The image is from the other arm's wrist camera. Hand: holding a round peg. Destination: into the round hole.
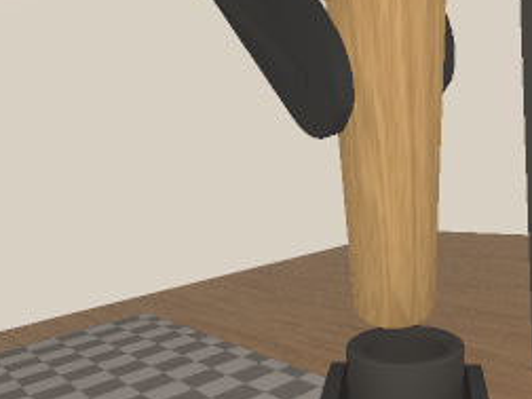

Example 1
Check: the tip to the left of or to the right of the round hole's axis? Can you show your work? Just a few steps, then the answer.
Tip at (394, 301), round hole at (405, 343)
Gap along the axis ≈ 6.8 mm
Pushed straight in, it lands at (394, 329)
Its miss has a component of 10.2 px to the left
Scale that way ≈ 4.44 px/mm
Offset = 10.2 / 4.44 = 2.3 mm
=> left
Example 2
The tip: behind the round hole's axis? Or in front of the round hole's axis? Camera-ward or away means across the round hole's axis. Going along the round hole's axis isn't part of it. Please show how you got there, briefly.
Tip at (394, 301), round hole at (405, 343)
Gap along the axis ≈ 6.8 mm
Pushed straight in, it lands at (394, 329)
Its miss has a component of 13.9 px away from the viewer
Scale that way ≈ 1.48 px/mm
Offset = 13.9 / 1.48 = 9.4 mm
=> behind
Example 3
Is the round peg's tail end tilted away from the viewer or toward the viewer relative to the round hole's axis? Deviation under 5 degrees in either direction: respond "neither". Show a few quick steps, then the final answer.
If it were straight, the round peg would be seen about 74° from end-on
It's seen about 50° from end-on
Its tail end leans 74 - 50 = 24° toward the viewer, so its tip points away from the viewer
=> toward
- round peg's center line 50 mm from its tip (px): (388, 75)
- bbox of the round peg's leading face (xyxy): [354, 276, 434, 328]
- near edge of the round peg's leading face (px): (394, 328)
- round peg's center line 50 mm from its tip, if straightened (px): (390, 65)
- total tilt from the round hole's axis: 25 degrees
